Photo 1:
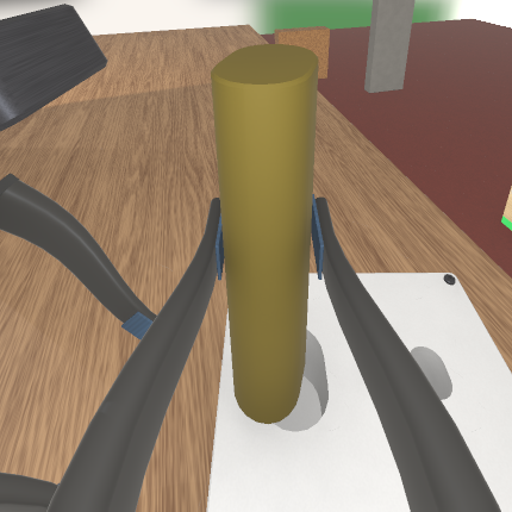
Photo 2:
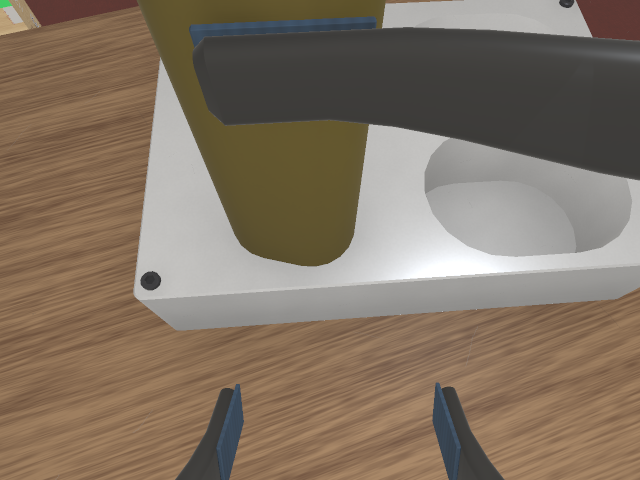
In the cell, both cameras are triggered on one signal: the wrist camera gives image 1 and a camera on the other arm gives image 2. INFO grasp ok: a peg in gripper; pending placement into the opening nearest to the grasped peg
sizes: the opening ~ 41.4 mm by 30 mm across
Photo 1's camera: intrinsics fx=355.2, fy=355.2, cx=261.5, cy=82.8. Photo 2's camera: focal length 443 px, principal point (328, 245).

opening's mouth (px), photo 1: (291, 371)
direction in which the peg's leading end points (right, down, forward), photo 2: [-0.01, 0.42, 0.91]
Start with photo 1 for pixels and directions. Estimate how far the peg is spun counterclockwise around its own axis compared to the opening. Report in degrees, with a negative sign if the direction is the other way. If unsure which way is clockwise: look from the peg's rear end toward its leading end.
-17
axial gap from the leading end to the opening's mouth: 0.8 mm
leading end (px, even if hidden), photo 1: (270, 369)
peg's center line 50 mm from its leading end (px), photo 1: (269, 287)
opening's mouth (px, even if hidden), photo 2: (293, 200)
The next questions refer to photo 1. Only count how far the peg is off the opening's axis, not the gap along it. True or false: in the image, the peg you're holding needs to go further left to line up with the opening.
False
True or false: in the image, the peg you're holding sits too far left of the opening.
True
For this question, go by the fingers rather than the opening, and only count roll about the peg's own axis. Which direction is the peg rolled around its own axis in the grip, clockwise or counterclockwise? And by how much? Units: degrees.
clockwise, 17°
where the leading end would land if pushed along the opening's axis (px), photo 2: (293, 225)
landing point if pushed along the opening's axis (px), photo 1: (270, 370)
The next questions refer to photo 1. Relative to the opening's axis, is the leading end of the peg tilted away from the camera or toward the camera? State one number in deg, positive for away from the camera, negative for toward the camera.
0
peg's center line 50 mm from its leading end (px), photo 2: (279, 119)
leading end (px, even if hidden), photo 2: (293, 224)
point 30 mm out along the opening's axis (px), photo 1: (292, 324)
